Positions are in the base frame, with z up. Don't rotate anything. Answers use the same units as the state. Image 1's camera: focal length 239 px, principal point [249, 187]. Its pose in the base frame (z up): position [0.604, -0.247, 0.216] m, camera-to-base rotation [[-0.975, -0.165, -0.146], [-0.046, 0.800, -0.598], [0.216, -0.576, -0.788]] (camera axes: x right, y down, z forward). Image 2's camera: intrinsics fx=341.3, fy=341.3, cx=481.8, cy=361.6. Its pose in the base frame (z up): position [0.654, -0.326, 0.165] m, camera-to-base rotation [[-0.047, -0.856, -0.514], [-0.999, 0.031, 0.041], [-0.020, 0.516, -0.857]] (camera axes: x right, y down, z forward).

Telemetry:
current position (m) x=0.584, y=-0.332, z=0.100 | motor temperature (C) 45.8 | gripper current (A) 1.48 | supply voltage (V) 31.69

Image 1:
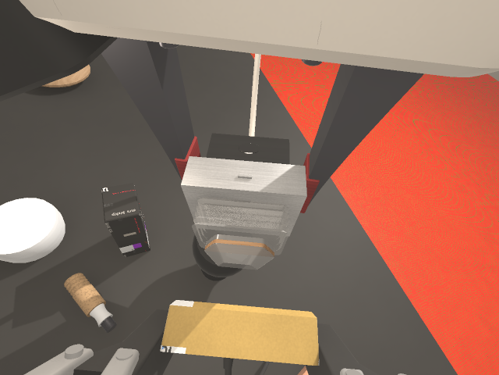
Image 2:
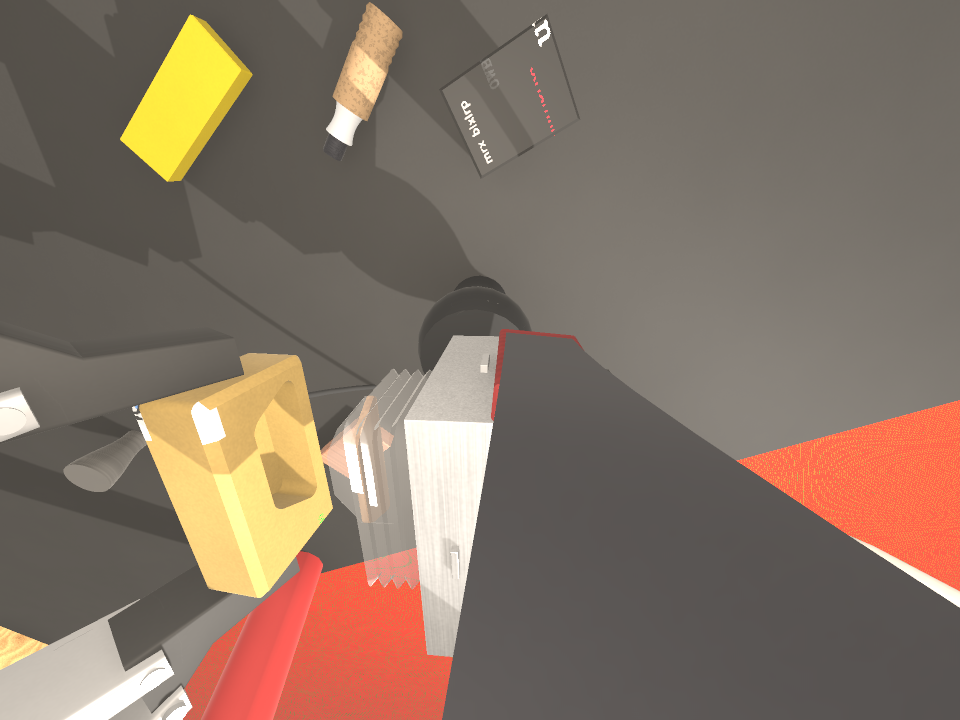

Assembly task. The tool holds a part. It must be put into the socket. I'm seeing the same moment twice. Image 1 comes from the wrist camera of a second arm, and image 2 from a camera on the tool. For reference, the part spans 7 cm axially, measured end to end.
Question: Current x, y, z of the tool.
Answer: x=0.584, y=-0.332, z=0.100
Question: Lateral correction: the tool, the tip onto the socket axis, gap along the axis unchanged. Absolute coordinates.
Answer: x=0.583, y=-0.332, z=0.097
